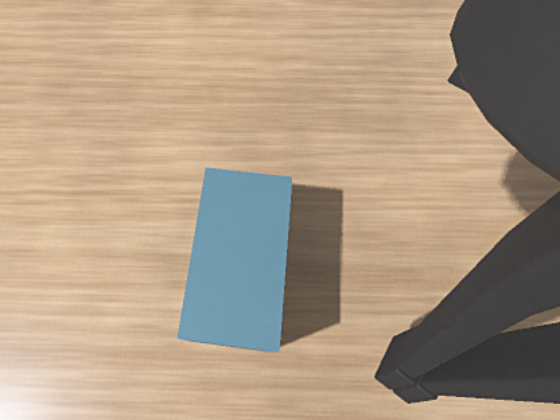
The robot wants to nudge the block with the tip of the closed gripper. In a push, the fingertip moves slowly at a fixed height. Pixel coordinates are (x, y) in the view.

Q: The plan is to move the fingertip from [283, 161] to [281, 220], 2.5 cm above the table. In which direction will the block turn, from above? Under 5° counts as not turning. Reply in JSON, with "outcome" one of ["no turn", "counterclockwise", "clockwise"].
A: {"outcome": "clockwise"}
